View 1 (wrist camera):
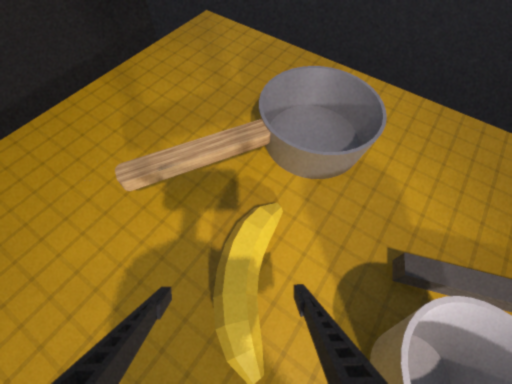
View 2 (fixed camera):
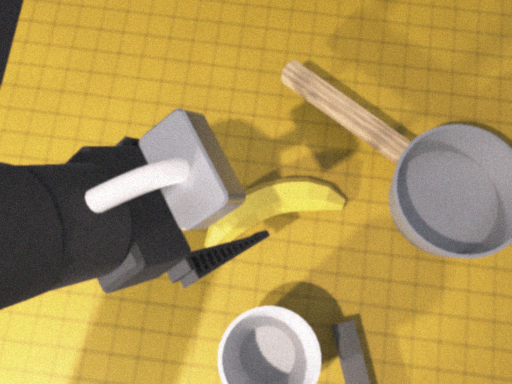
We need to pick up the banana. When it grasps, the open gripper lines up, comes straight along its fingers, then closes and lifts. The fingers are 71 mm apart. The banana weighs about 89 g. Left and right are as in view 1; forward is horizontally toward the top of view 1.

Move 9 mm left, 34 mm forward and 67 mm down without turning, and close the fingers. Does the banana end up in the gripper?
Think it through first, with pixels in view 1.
Open fingertips: (187, 265) and (269, 263)
Their height above the table: 12 mm
Way in: clear.
The fingers overlap it by 26 mm from their tips.
Width at the pads: 37 mm
Once gripped, the pads press on it about 10° from head-on.
Weight: about 89 g
Center of mass: (245, 273)
The pads can hold that.
Answer: Yes
